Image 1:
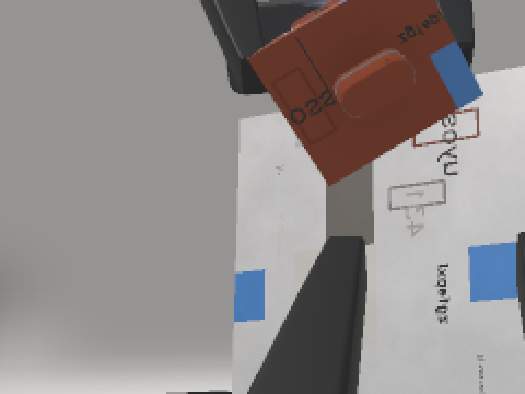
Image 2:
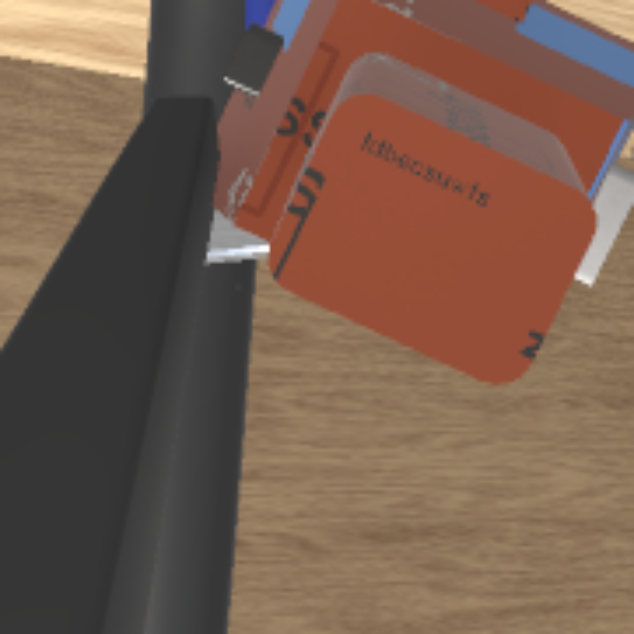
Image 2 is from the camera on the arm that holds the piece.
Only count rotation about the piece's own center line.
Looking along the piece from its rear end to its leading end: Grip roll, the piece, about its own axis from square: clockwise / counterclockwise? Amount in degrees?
clockwise, 27°
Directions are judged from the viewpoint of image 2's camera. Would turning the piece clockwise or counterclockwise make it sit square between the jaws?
counterclockwise
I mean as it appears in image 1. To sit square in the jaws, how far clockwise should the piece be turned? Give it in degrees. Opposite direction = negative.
27
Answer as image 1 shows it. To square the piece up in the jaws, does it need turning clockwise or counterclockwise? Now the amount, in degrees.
clockwise, 27°
